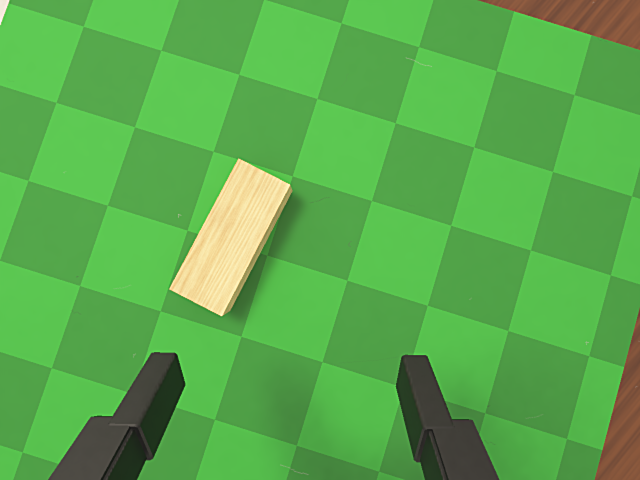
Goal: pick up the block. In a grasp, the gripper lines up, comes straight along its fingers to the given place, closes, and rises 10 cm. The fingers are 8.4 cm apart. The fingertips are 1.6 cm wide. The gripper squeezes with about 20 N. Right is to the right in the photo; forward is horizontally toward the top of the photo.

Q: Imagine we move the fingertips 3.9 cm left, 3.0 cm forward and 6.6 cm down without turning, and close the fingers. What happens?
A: It's held firmly, and lifts cleanly.

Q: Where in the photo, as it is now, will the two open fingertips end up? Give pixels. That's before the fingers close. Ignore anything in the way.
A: (165, 277) and (304, 279)
